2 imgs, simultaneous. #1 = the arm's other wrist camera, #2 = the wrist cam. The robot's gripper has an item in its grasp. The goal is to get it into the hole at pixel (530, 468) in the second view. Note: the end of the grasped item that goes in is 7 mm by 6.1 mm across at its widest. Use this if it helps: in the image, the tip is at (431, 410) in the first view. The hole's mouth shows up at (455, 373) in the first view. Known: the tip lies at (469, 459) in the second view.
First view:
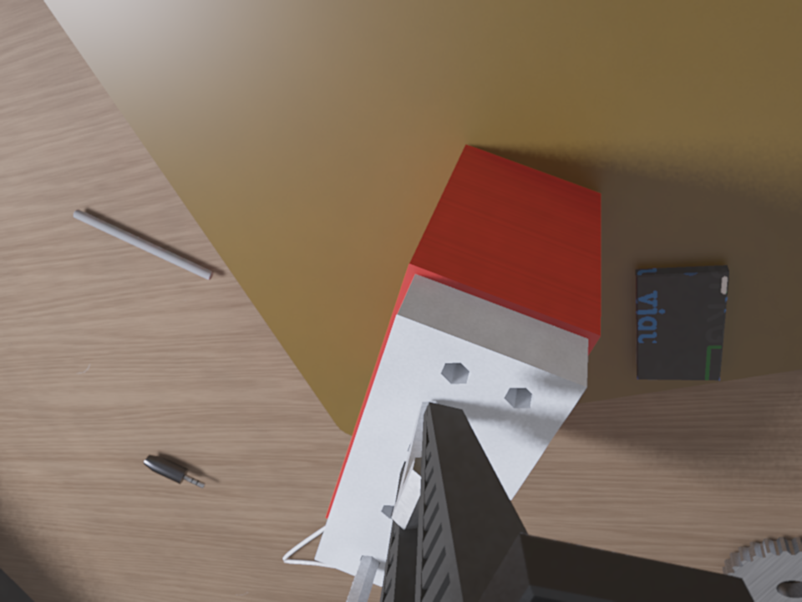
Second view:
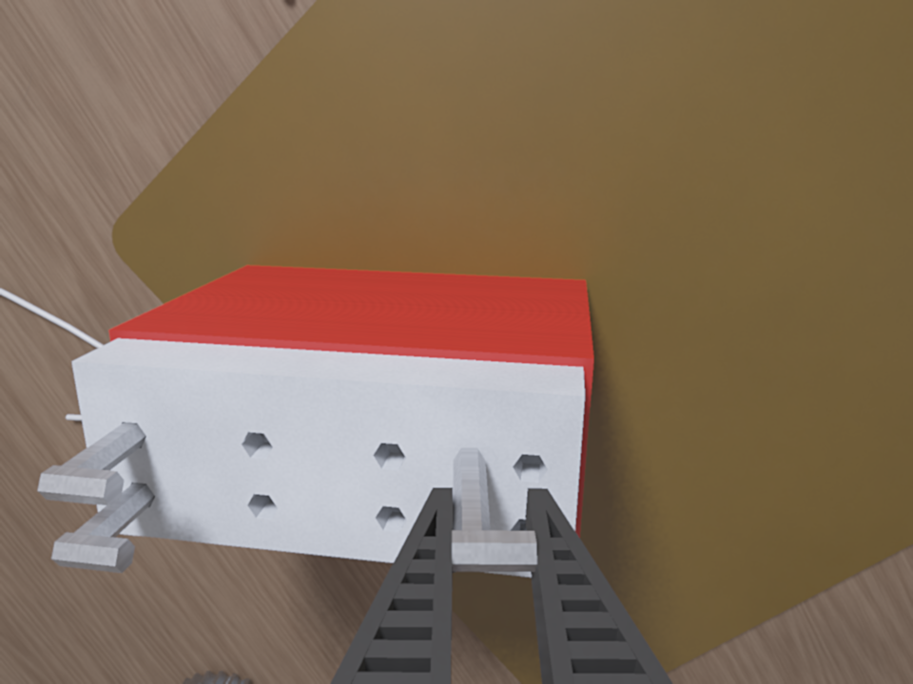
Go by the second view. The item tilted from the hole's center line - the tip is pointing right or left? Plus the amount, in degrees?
left, 9 degrees
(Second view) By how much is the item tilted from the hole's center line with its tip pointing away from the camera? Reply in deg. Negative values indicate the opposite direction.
-1
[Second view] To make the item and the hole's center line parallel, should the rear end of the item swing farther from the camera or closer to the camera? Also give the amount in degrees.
closer, 1 degree
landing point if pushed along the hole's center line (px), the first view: (433, 405)
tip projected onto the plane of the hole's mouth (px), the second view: (470, 455)
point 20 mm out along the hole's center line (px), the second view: (524, 518)
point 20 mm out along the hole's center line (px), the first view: (438, 435)
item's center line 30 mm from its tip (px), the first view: (413, 499)
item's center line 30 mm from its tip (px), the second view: (471, 545)
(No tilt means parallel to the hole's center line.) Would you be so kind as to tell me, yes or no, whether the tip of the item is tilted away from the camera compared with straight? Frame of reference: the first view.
Yes
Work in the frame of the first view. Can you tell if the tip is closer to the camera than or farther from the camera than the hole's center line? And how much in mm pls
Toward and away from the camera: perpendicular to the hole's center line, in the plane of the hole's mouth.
farther, 13 mm
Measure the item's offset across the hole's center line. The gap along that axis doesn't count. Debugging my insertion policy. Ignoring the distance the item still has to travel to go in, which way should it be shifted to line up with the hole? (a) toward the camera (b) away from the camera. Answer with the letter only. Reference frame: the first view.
a
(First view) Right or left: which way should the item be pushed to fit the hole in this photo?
It should be pushed to the right.
